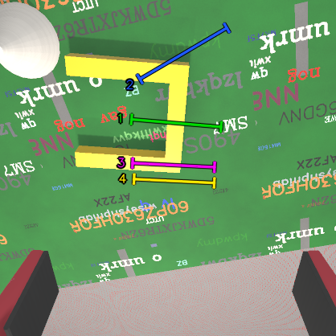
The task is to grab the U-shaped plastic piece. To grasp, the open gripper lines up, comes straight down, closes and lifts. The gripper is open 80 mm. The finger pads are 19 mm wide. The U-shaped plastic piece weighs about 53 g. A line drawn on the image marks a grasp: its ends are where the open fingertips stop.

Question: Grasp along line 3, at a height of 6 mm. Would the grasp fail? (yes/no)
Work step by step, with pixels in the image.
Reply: Open fingertips: (132, 163) and (214, 167)
Way in: a finger hits the U-shaped plastic piece at (130, 169).
Answer: yes
